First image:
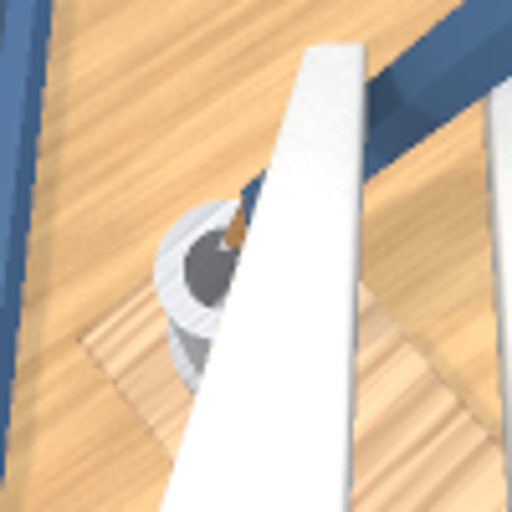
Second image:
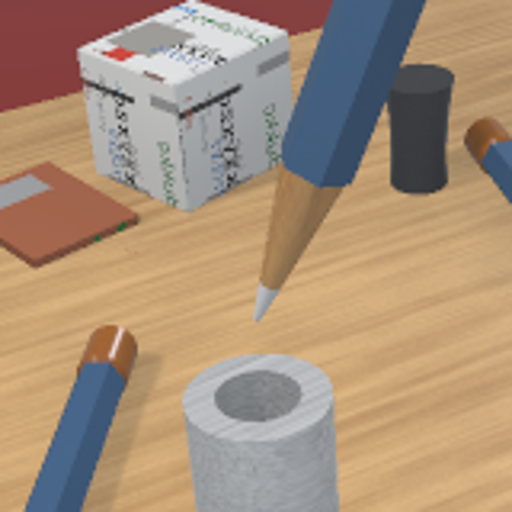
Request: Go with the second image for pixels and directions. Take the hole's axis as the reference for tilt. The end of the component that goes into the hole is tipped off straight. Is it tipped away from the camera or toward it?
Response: away
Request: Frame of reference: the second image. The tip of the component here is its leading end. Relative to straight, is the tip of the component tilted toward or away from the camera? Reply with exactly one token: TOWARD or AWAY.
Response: AWAY
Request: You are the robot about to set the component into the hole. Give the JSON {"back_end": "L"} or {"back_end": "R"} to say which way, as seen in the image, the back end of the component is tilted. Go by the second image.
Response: {"back_end": "R"}
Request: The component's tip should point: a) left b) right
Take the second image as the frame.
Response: b
